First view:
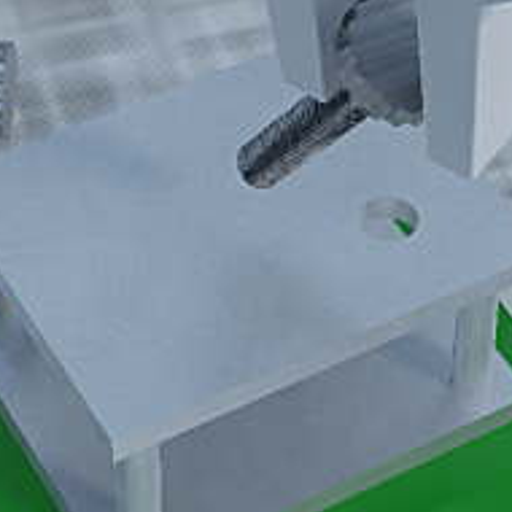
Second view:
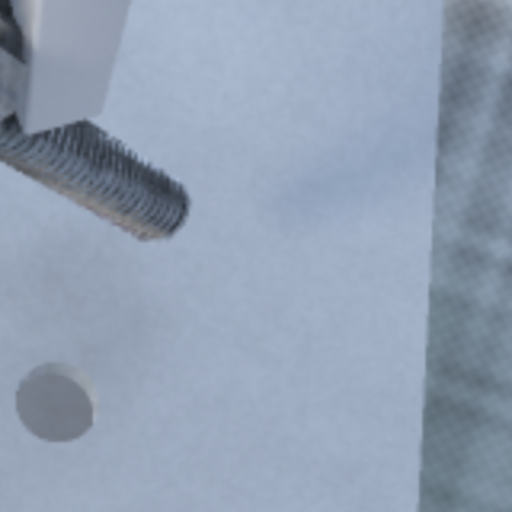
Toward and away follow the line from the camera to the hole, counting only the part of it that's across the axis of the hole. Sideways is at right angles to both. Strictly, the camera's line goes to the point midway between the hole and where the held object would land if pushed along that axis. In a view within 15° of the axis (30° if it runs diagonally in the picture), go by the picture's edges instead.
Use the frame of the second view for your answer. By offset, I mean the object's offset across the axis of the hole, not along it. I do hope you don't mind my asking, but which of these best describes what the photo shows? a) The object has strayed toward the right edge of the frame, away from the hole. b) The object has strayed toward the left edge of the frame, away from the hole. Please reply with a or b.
a
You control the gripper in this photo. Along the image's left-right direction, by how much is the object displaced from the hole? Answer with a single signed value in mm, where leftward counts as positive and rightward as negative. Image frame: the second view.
-0.8 mm
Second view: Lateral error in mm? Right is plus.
0.8 mm
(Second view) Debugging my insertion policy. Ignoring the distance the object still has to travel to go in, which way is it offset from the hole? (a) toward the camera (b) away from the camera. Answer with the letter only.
b
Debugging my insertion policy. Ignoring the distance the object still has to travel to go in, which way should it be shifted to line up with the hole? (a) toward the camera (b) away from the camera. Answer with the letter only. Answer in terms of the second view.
a
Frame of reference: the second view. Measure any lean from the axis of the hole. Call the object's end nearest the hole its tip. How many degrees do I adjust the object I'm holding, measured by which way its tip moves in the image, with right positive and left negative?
-27.7°
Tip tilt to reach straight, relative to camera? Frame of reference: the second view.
18.9° toward the camera.
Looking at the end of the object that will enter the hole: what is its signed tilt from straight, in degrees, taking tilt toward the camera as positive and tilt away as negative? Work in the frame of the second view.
-18.9°
